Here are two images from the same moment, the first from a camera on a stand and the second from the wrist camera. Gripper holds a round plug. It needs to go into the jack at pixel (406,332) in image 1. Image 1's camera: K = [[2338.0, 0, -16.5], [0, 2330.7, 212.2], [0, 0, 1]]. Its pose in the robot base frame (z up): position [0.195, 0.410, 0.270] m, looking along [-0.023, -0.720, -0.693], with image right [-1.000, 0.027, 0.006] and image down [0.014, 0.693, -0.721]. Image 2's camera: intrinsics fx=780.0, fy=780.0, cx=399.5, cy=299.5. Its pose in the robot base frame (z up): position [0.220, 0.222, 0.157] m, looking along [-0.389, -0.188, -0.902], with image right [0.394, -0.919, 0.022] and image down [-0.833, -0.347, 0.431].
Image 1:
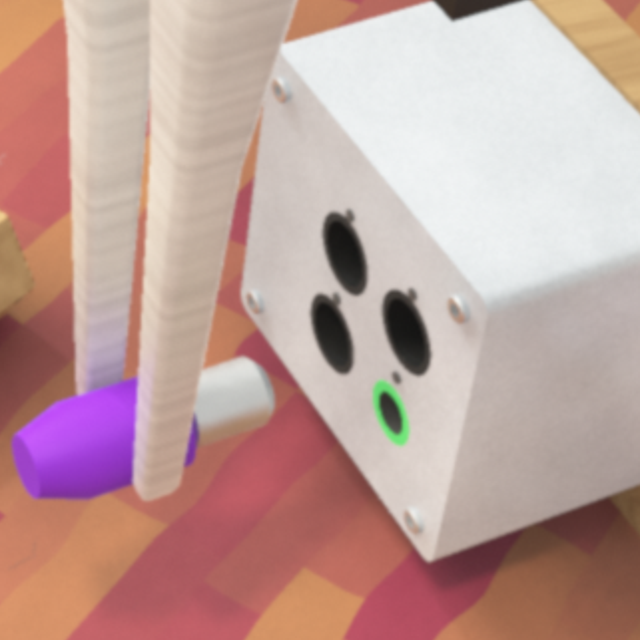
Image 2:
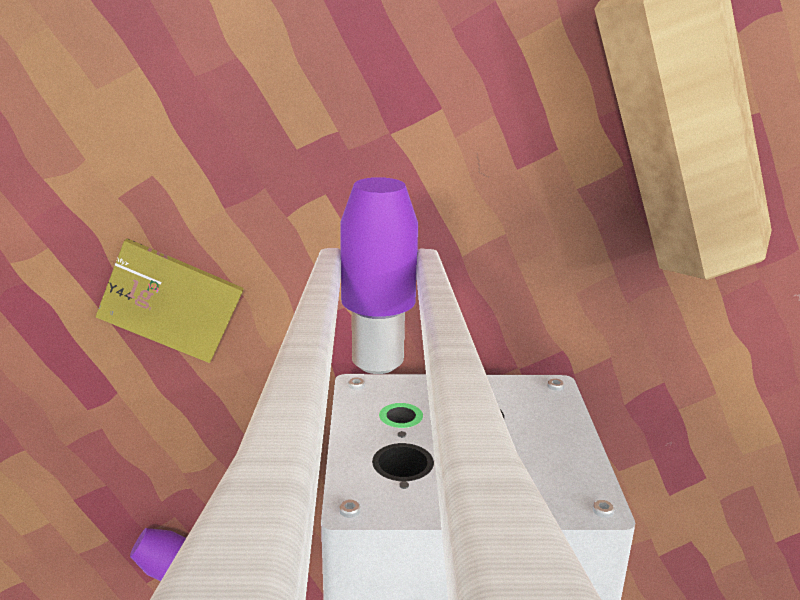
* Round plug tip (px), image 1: (262, 388)
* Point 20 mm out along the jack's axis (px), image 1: (286, 372)
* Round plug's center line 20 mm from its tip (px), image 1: (133, 430)
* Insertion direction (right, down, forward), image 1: [0.92, -0.27, 0.29]
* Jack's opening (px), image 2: (403, 461)
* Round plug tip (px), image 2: (377, 364)
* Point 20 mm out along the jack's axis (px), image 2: (405, 382)
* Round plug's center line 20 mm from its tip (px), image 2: (378, 270)
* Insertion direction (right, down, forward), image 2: [-0.02, 0.90, 0.43]
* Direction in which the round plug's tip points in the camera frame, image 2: [-0.02, 0.90, 0.43]
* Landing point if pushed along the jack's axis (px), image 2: (376, 478)
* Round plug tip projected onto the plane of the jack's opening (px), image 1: (432, 331)
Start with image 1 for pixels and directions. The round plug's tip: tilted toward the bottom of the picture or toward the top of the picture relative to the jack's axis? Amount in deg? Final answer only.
0 deg
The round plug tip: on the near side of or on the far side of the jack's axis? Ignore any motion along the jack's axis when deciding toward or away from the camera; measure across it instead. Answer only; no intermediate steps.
Near side
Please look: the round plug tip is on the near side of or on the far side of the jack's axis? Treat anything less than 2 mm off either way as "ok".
Near side
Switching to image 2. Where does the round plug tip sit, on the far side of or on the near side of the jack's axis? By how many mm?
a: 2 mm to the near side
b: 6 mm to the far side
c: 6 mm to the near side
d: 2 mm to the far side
c
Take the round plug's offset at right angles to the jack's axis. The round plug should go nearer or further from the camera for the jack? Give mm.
Further, 6 mm.
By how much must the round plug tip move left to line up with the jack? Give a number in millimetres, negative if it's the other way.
-6
